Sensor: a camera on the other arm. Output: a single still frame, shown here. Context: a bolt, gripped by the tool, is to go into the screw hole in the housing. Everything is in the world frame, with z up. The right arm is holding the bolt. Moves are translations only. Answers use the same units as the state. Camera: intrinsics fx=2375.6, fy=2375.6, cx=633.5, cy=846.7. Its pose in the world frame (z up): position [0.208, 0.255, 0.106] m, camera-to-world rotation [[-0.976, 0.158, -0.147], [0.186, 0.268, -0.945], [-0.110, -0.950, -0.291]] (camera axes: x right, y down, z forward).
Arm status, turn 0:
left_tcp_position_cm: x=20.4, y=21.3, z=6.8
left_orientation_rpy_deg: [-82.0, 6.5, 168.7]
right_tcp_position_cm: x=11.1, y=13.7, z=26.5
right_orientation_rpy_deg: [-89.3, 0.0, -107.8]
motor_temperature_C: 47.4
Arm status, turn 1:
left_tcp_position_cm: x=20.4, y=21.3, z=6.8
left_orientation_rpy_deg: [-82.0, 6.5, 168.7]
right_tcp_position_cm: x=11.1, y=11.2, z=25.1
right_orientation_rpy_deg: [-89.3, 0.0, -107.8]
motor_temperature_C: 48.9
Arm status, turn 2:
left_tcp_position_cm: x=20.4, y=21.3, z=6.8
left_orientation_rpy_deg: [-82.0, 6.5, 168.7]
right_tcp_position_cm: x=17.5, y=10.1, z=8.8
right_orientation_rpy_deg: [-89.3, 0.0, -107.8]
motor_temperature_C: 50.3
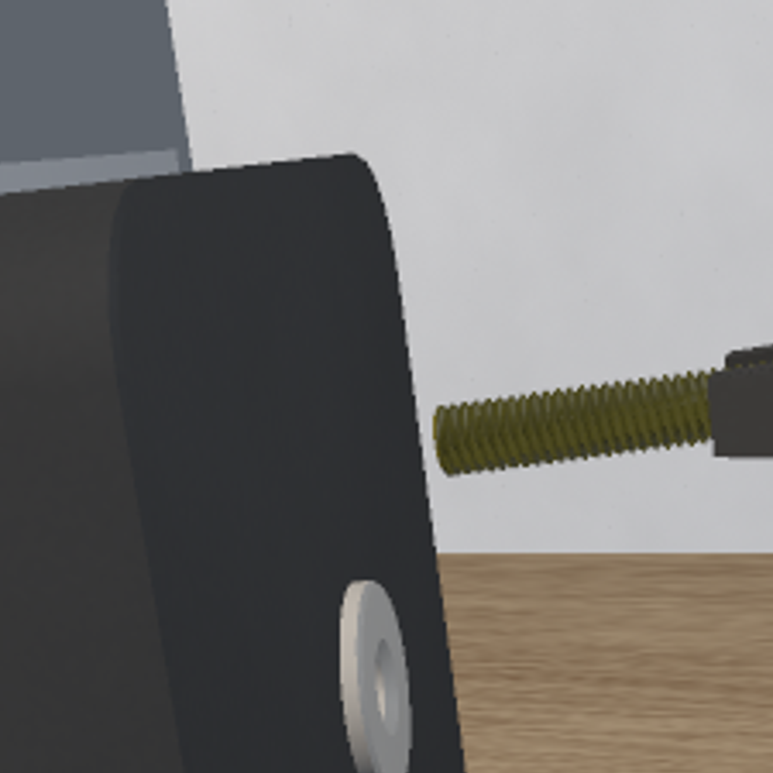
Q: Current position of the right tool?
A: x=17.5, y=10.1, z=8.8

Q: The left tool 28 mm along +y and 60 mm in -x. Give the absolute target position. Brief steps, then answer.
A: Now at x=20.4, y=21.3, z=6.8
Move by x=-6.0, y=2.8, z=0.0
x: 20.4 - 6.0 = 14.4
y: 21.3 + 2.8 = 24.1
z: 6.8 + 0.0 = 6.8
=> x=14.4, y=24.1, z=6.8

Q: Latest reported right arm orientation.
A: [-89.3, 0.0, -107.8]
